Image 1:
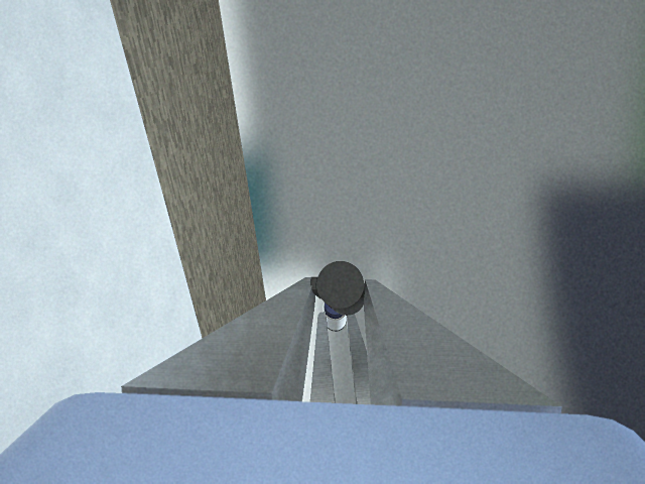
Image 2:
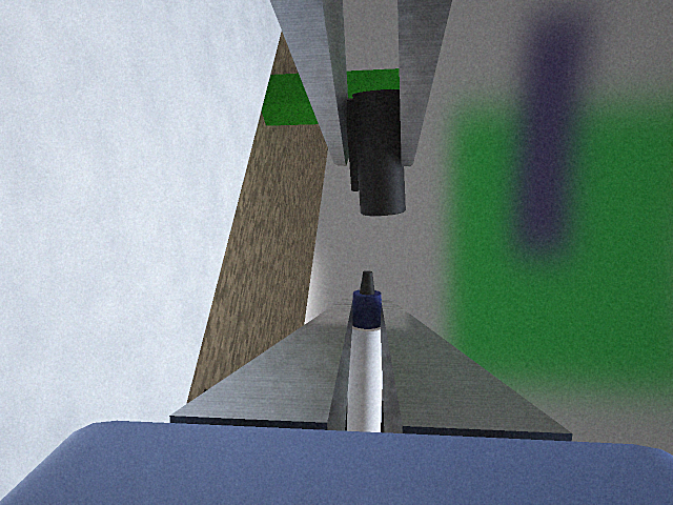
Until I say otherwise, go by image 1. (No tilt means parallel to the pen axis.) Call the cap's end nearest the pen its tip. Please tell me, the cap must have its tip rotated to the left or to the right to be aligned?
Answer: To the left.

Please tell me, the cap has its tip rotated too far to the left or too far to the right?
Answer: Too far to the right.

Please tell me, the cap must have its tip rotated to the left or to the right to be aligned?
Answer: To the left.

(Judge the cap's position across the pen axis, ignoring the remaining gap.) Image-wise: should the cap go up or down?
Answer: Up

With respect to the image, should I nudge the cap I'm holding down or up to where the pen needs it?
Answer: up

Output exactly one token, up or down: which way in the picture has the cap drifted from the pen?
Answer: down

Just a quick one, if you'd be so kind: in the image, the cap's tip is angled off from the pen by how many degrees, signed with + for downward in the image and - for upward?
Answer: -5°

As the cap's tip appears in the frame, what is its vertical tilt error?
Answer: Tip tilted up

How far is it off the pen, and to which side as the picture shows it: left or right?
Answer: 5 mm to the right

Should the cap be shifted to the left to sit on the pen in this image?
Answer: Yes

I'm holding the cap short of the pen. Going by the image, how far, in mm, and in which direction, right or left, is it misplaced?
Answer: 5 mm, right
